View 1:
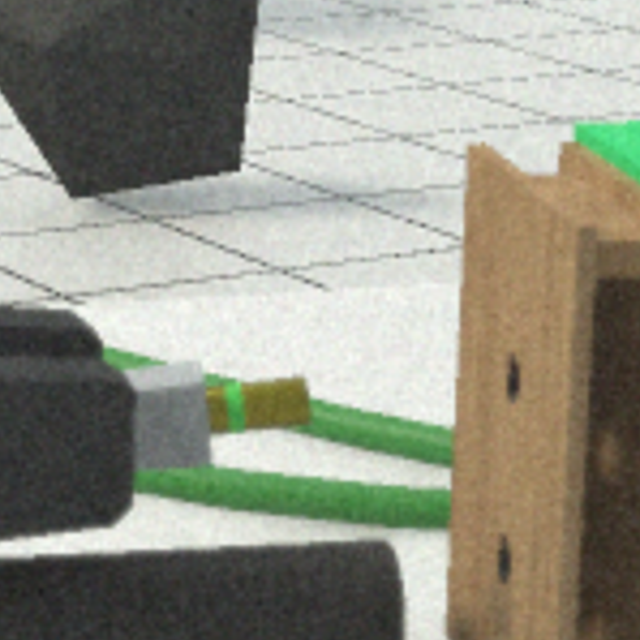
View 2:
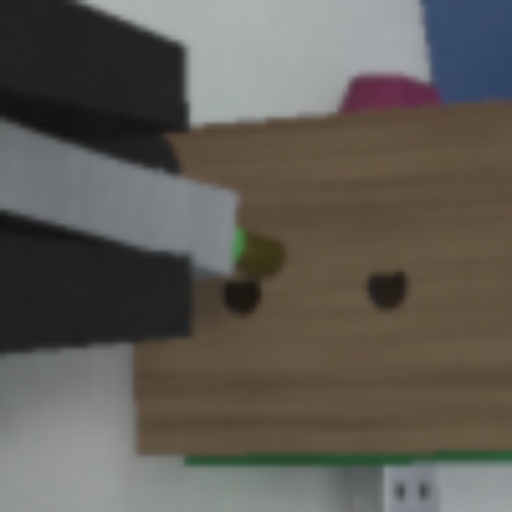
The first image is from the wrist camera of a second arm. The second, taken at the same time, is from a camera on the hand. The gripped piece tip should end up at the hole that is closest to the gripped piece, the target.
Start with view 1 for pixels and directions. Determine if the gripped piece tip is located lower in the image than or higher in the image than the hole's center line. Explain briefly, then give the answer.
Leading end at (308, 400), hole at (512, 377)
Gap along the axis ≈ 16.6 mm
Pushed straight in, it lands at (504, 393)
Its miss has a component of 16.2 px toward the bottom of the picture
Scale that way ≈ 12.23 px/mm
Offset = 16.2 / 12.23 = 1.3 mm
Answer: lower
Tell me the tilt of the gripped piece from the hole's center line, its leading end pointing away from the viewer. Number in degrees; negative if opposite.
-10
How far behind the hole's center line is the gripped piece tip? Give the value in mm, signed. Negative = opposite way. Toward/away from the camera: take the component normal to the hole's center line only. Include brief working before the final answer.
View 1: leading end at (308, 400), hole at (512, 377)
View 2: leading end at (267, 256), hole at (387, 286)
Let g be the gap along the axis, d the offset away from view 1's camera, and s the offset downward in view 1
s ≈ 1.3 mm
In view 1 it looks 16.6 mm out along the axis: 0.96 g + 0.29 d = 16.6
In view 2 it looks -1.7 mm across the axis (down is positive): -0.92 d + 0.38 s = -1.7
Solving: g = 16.6 mm, d = 2.4 mm
Answer: 2.4
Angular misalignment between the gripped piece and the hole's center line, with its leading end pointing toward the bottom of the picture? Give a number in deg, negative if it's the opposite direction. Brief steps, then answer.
Leading end at (308, 400)
10 mm back along its center line: (185, 414)
If it were straight, that would be at (187, 404)
The difference has a component of 10.3 px toward the bottom of the picture
At about 12.44 px/mm, that's 10.3 / 12.44 = 0.8 mm
Its rear end leans asin(0.8 / 10) = 5° that way, so its leading end points toward the top of the picture
Answer: -5
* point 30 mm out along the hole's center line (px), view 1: (150, 388)
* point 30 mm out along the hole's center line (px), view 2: (194, 271)
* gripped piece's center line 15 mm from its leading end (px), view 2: (142, 219)
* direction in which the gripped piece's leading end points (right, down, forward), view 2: [0.50, 0.15, 0.85]
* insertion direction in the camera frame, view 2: [0.38, 0.01, 0.92]
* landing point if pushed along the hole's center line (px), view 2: (368, 266)
